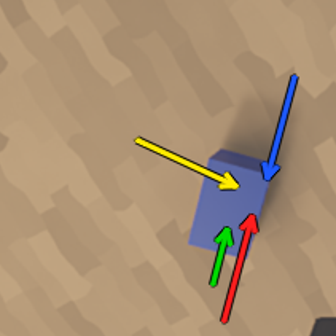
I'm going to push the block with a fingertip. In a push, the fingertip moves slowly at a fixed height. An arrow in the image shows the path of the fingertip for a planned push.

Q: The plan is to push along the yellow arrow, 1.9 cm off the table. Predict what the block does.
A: It slides, and turns clockwise by about 45° (seen from above).
